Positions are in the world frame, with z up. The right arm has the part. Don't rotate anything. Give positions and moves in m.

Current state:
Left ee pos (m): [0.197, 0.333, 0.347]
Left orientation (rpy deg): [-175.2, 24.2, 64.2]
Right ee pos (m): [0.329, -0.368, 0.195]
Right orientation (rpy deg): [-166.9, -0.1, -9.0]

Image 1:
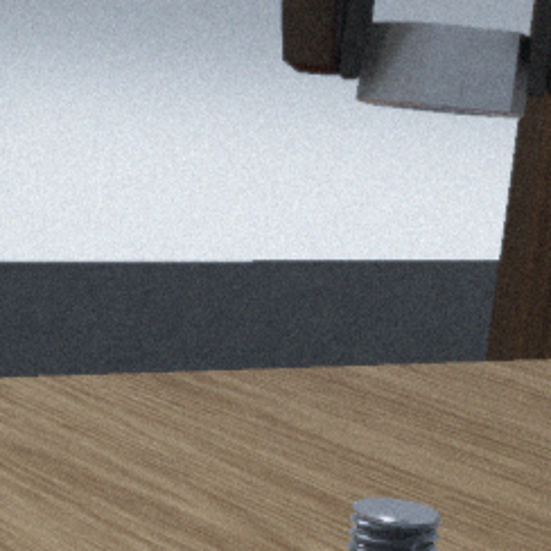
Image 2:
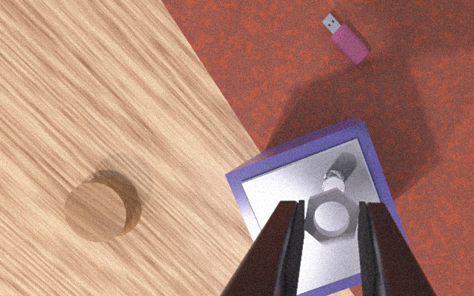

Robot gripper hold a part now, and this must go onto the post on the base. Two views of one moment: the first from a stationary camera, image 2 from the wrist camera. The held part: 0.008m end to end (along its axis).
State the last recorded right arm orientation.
[-166.9, -0.1, -9.0]
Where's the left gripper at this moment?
[0.197, 0.333, 0.347]
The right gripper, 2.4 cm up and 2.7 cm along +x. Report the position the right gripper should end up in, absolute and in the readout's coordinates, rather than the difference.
[0.356, -0.368, 0.219]
